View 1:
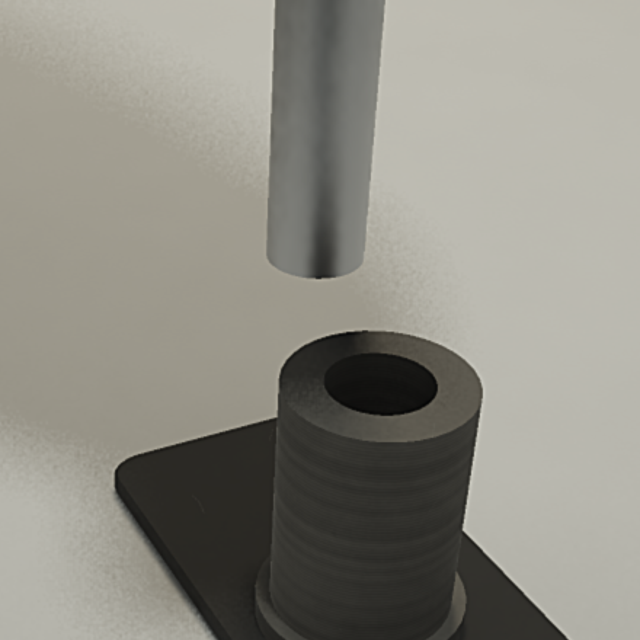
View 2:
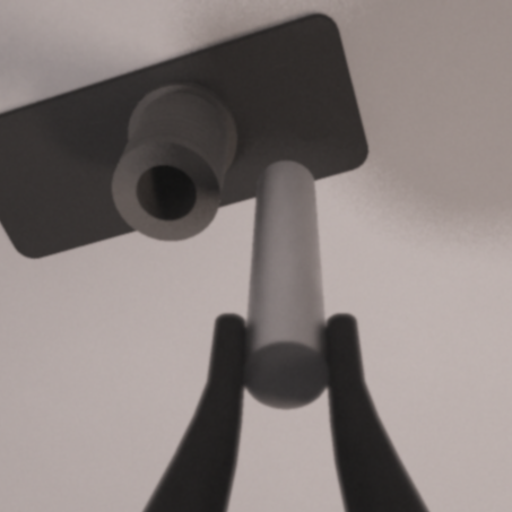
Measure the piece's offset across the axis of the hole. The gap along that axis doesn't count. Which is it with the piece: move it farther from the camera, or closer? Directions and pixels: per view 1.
Move it closer to the camera, 26.4 mm.
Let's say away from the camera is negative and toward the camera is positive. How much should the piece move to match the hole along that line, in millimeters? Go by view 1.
+26.4 mm
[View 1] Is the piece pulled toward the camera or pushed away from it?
pushed
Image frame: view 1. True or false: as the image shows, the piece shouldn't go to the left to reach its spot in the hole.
True
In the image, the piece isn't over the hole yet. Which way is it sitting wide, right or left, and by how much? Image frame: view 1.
Left, 9.8 mm
